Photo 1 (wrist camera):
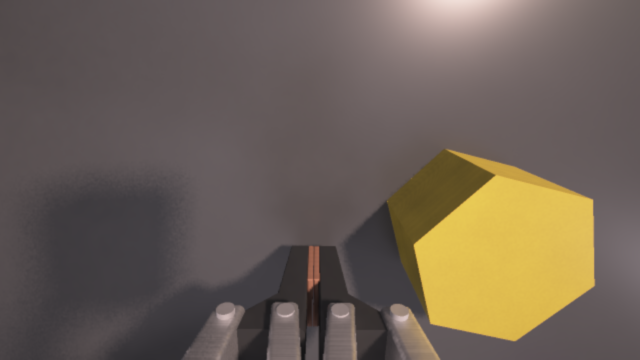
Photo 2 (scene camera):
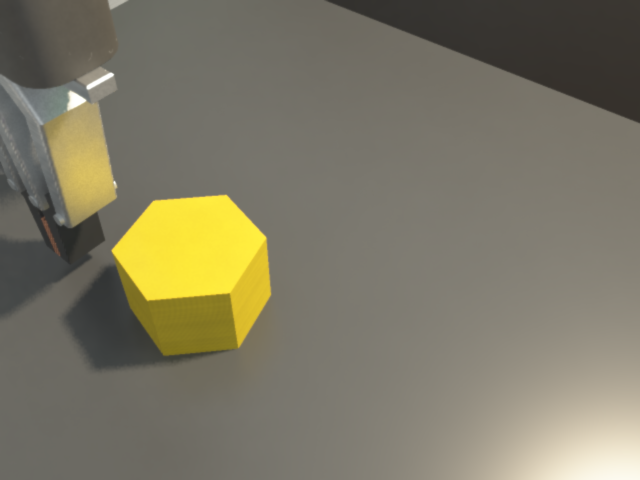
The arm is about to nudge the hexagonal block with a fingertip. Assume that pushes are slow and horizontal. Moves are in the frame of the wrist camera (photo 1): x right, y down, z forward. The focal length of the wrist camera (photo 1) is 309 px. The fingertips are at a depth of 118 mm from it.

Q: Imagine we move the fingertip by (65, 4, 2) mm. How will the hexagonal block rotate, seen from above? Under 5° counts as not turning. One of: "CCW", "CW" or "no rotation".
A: CCW

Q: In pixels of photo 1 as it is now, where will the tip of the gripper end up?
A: (480, 276)

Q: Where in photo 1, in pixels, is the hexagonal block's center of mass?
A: (476, 237)
